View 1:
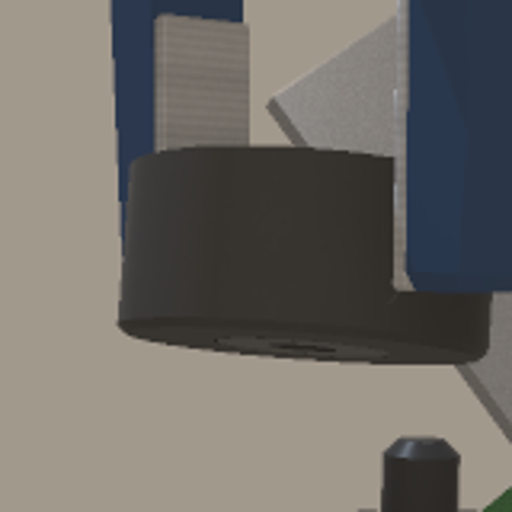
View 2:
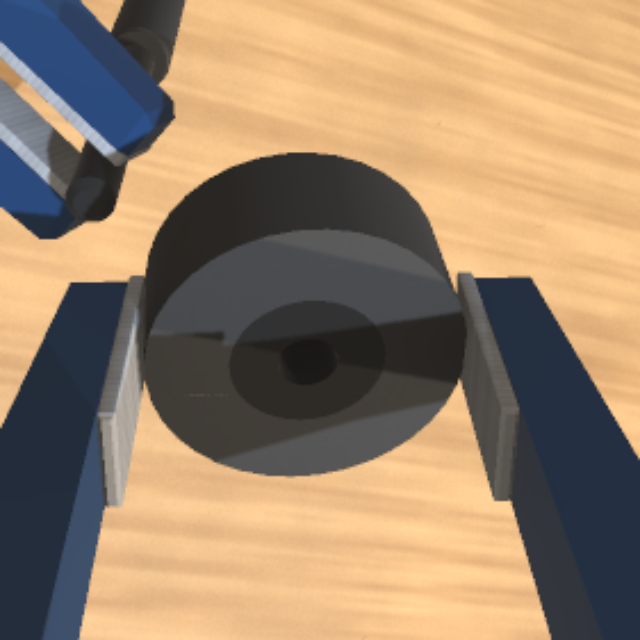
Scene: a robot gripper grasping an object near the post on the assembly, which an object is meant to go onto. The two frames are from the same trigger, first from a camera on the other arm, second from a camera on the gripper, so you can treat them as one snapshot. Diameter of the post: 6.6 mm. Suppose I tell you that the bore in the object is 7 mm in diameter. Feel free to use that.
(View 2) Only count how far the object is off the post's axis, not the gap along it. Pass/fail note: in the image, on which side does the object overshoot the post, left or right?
Right
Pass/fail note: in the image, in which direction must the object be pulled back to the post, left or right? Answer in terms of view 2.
Left
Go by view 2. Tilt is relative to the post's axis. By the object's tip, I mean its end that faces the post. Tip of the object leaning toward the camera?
Yes
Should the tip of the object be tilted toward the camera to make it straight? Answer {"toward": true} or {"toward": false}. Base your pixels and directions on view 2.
{"toward": false}
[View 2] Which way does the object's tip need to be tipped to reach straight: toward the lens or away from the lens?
Away from the lens, by 6°.
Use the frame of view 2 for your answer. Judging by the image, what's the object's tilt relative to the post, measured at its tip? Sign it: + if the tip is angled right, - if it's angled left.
-6°
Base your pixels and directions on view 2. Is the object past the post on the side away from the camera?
Yes
